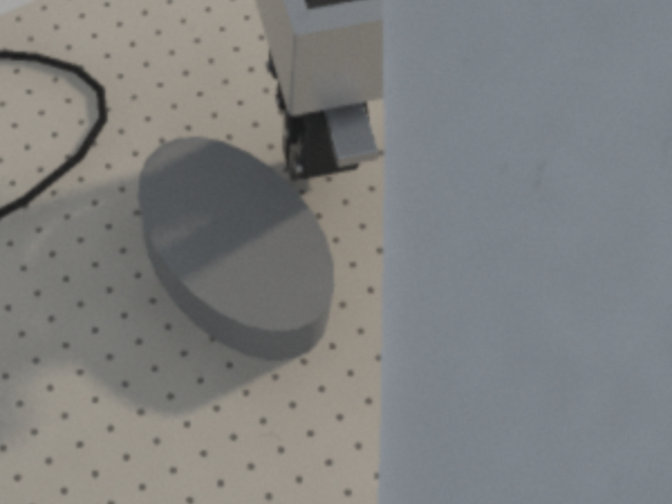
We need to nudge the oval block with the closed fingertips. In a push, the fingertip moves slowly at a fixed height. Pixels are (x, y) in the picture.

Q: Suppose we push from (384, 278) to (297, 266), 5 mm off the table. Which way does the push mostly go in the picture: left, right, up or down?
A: left

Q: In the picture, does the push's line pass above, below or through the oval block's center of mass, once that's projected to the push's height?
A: Through it

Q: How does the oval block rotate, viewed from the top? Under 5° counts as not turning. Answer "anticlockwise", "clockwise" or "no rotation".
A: no rotation
